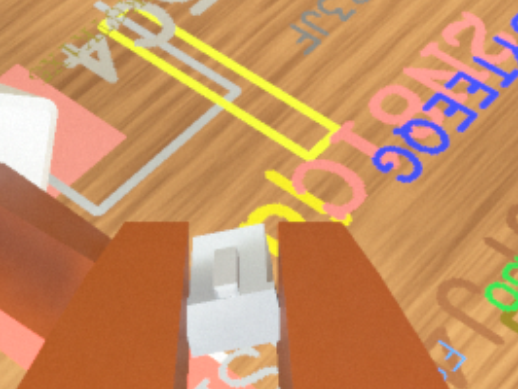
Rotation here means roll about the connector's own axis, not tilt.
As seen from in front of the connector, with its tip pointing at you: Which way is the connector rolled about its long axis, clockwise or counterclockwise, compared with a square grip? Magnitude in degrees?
clockwise, 12°

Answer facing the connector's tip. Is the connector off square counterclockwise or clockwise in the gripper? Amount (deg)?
clockwise, 12°
